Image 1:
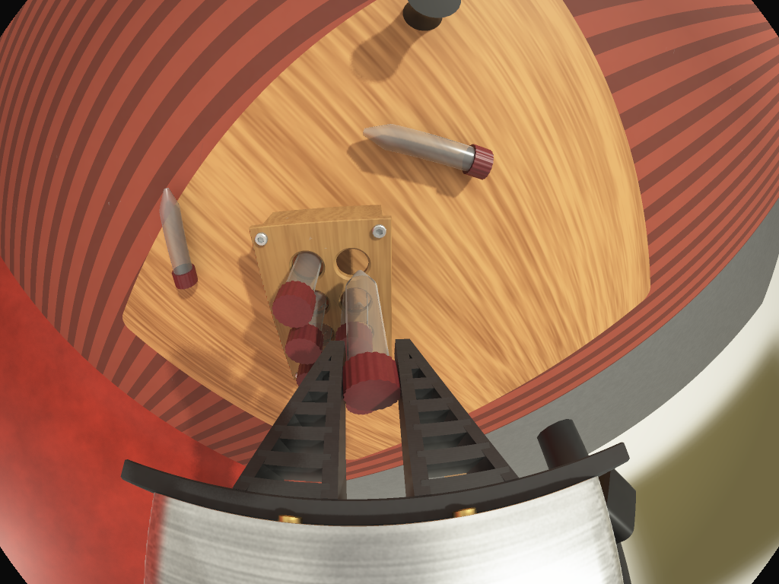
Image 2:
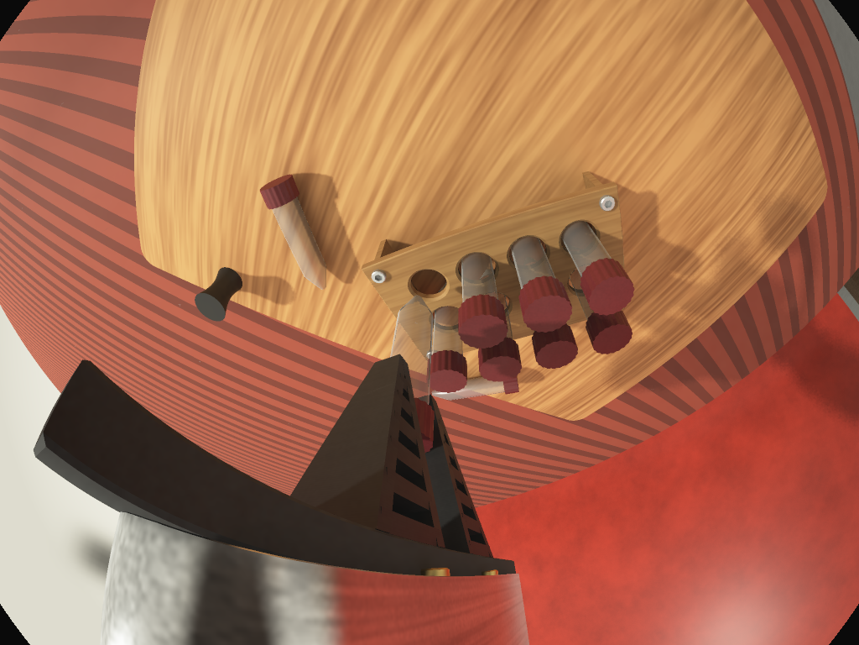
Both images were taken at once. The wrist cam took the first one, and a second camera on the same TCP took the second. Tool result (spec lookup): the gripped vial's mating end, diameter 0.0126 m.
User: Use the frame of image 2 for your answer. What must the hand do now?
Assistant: Tilt the gripped vial's back end 4.4 degrees away from the camera, pivoting on its tip. Shift the gripped vial 4 mm right and 2 mm away from the camera. Then slide it straight in.
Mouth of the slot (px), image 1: [352, 264]
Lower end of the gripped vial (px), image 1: [359, 273]
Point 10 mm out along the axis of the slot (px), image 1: [351, 276]
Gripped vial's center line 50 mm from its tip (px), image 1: [369, 368]
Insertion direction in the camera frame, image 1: [-0.07, -0.56, 0.82]
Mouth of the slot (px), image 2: [428, 285]
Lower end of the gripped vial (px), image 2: [417, 298]
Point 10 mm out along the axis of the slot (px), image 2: [427, 302]
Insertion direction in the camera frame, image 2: [0.05, -0.71, 0.71]
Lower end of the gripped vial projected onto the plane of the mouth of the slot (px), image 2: [419, 280]
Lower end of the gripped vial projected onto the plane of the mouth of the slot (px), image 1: [360, 260]

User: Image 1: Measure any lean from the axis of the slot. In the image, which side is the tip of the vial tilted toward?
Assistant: Left

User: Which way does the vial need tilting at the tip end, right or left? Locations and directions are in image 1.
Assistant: Right
